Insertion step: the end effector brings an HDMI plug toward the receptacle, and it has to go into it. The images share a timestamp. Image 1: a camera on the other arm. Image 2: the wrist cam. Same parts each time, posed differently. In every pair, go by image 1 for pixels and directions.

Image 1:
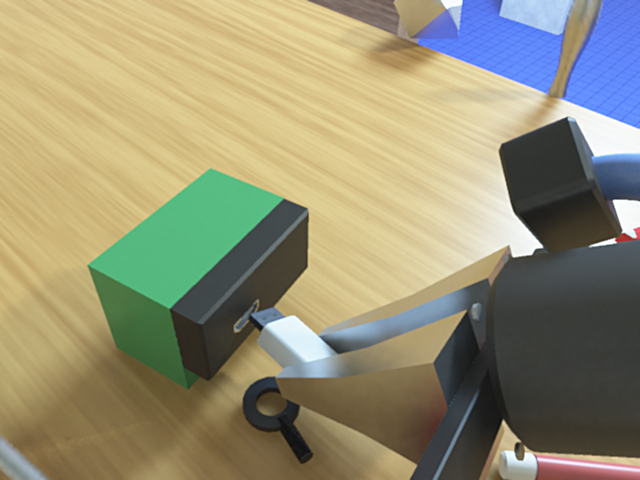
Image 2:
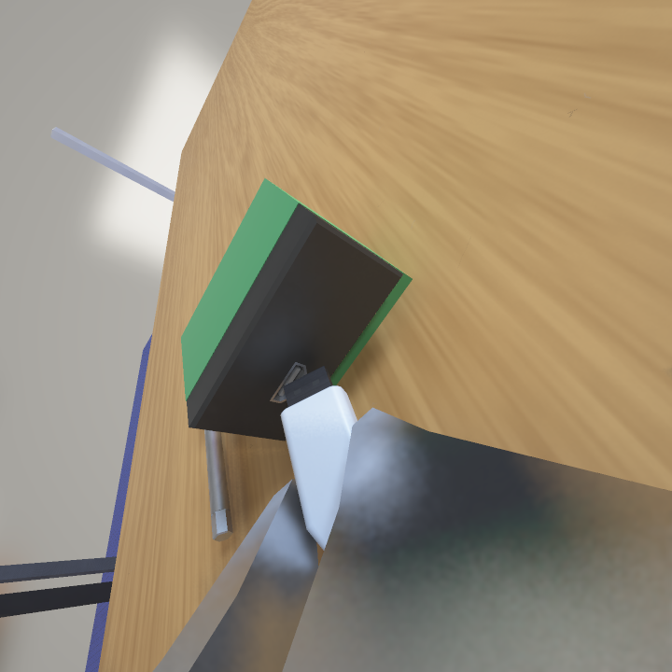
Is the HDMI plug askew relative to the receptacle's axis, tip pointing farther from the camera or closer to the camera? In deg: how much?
Farther, 4°

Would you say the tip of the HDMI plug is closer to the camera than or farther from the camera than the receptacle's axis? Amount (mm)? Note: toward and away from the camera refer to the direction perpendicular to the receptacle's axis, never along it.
Farther, 4.2 mm

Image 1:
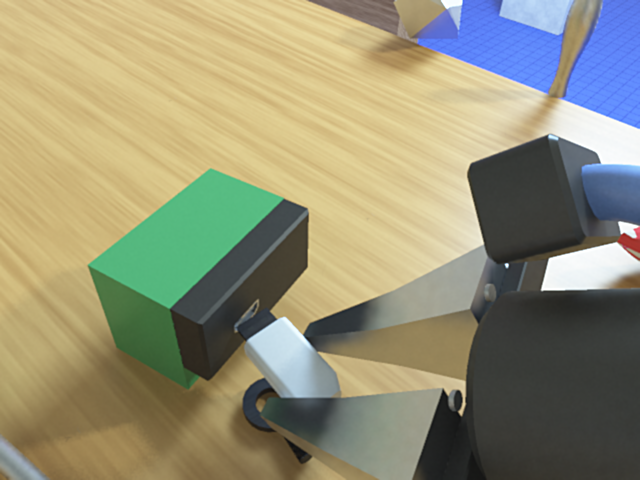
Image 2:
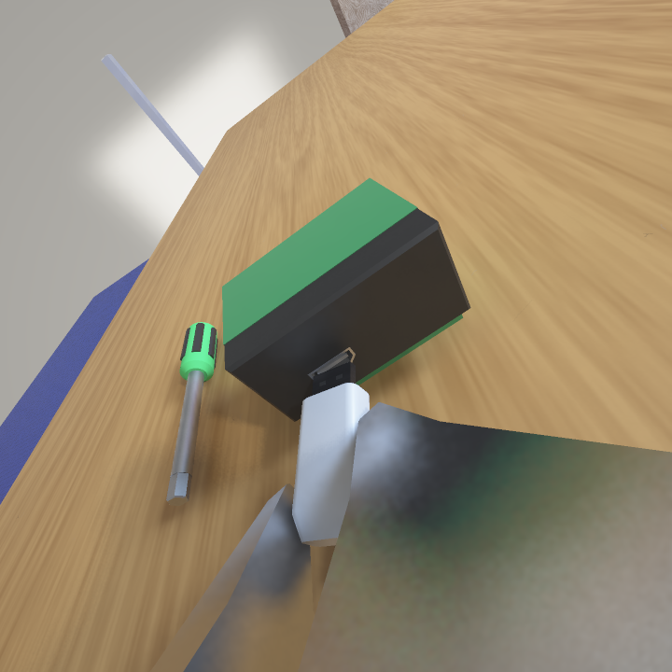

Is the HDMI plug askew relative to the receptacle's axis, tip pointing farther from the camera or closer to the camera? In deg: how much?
Farther, 10°

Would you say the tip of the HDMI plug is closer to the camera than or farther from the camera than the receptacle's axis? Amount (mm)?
0.0 mm

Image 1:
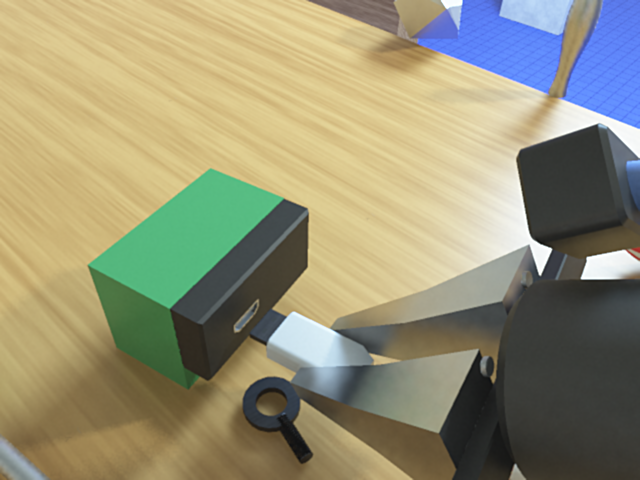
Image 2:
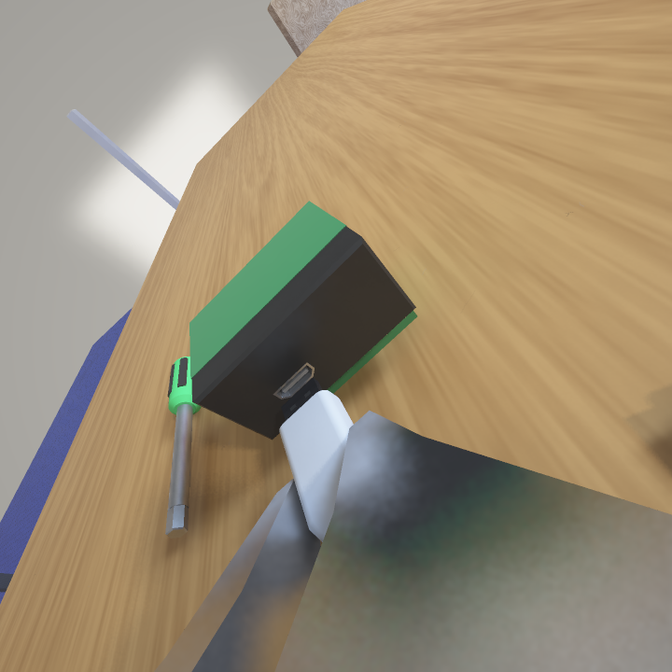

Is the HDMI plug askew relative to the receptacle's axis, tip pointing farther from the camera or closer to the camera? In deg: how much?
0°

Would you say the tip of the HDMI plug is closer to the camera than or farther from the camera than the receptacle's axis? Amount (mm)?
0.0 mm

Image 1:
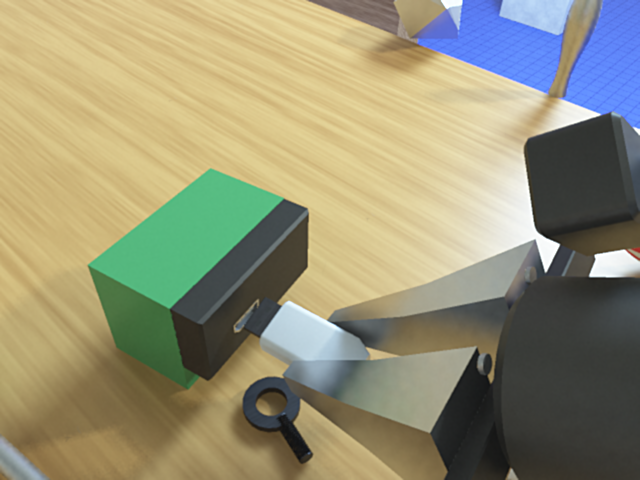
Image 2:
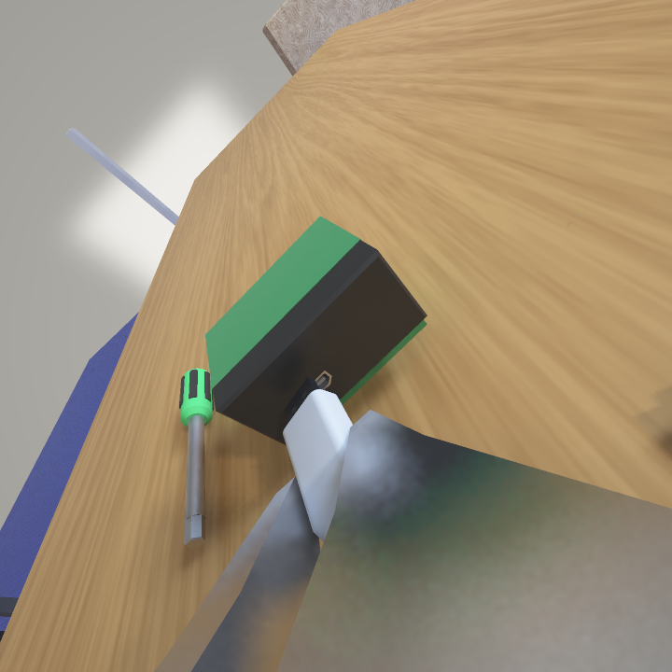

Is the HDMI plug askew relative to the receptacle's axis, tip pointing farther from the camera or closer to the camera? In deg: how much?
0°

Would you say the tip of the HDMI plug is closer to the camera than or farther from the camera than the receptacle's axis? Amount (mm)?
Closer, 7.1 mm
